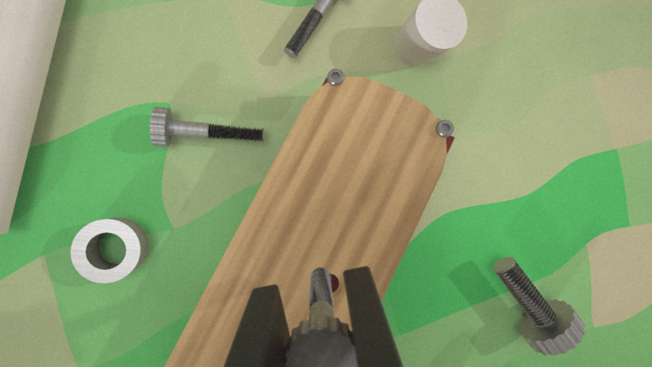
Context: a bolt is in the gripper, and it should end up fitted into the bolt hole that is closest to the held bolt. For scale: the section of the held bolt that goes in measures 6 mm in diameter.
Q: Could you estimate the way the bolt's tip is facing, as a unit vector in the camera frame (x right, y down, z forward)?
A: [-0.02, -0.18, 0.98]
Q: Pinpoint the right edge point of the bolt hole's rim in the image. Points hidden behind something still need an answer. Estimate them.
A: [339, 283]
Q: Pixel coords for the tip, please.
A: [320, 276]
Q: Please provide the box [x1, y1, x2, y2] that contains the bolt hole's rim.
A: [319, 273, 339, 293]
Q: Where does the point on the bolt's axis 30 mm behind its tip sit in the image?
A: [321, 335]
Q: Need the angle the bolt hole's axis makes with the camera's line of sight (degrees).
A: 6 deg
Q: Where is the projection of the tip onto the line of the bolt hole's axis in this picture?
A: [328, 289]
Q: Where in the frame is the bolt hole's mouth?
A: [329, 283]
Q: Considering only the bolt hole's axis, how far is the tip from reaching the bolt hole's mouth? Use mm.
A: Can't tell exactly when looking along the axis: about 9 to 23 mm. A look from the side would help.
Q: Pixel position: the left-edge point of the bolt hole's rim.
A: [319, 283]
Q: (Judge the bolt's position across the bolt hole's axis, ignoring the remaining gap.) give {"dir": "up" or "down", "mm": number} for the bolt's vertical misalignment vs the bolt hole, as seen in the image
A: {"dir": "up", "mm": 3.6}
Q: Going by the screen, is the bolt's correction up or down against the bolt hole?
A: The correction is down on the screen.
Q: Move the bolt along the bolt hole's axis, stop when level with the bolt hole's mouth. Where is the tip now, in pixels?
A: [322, 272]
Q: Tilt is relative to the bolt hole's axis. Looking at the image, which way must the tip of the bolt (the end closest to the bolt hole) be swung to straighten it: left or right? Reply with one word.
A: right
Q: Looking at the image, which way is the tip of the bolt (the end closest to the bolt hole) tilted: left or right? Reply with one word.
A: left
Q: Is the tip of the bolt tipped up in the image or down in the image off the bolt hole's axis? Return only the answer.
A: Up
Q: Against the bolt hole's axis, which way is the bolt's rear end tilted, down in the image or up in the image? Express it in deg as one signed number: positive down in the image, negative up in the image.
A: 19
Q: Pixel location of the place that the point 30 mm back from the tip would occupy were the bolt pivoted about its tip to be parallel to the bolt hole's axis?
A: [315, 289]
